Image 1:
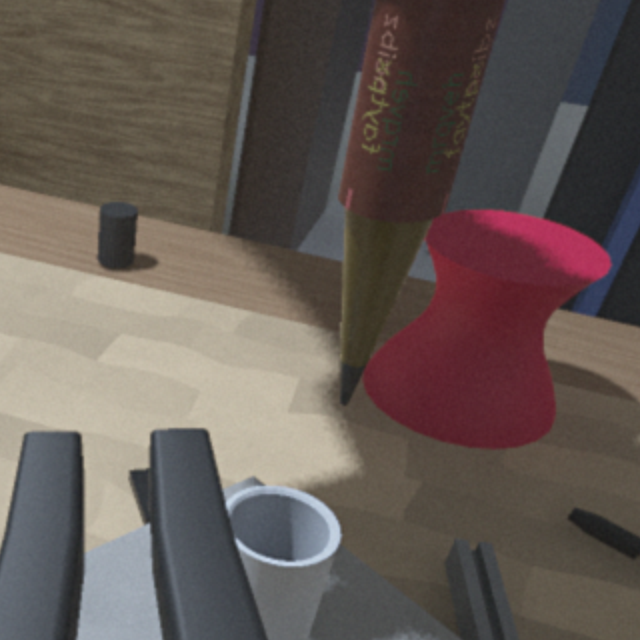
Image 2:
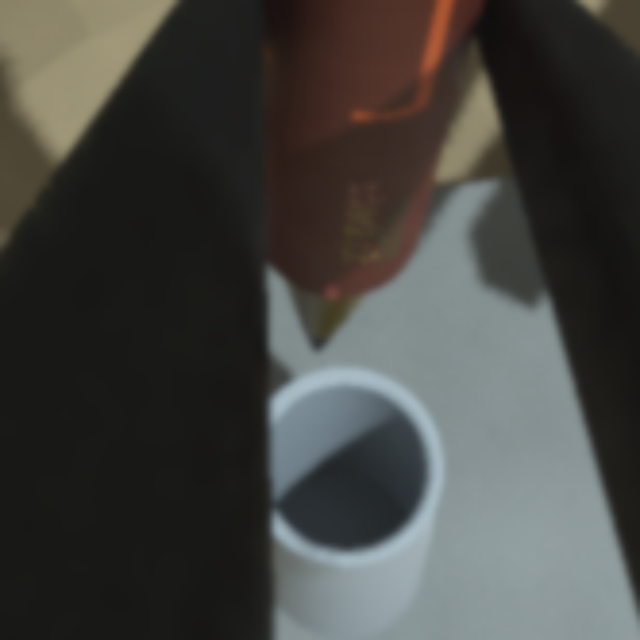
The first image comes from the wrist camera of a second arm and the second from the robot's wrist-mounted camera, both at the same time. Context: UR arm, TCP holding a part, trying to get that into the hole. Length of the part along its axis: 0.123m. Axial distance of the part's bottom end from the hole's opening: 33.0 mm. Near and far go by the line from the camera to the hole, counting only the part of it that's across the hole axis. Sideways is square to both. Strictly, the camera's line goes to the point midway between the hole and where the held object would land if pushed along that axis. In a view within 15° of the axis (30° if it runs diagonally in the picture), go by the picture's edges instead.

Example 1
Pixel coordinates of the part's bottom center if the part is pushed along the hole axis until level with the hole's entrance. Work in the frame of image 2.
x=318, y=427
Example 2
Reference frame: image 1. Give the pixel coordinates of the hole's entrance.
x=280, y=523
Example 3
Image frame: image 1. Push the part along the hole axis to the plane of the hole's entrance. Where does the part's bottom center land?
x=306, y=533
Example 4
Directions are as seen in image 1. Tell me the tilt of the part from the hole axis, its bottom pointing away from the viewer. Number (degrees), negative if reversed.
2
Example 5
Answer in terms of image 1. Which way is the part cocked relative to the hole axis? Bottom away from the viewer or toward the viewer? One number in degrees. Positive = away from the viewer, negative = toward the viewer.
2
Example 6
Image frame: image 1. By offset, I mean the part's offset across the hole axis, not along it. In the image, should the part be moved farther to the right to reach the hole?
No
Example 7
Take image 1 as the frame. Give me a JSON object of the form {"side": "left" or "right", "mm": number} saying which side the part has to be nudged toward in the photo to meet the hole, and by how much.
{"side": "left", "mm": 5.7}
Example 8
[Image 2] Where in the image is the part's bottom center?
x=317, y=345
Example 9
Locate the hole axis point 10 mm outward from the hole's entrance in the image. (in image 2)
x=345, y=442
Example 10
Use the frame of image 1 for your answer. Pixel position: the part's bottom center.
x=344, y=403
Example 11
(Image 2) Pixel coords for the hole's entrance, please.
x=345, y=463
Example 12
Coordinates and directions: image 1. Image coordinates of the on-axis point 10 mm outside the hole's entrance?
x=289, y=487
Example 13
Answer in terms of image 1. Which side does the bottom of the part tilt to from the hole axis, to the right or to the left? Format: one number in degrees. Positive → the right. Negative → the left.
2
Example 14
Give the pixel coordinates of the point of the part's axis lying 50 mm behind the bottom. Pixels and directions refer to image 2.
x=344, y=164
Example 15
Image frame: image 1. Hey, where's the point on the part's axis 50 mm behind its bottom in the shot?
x=411, y=118
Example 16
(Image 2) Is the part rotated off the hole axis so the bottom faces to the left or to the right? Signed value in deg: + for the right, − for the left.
-3
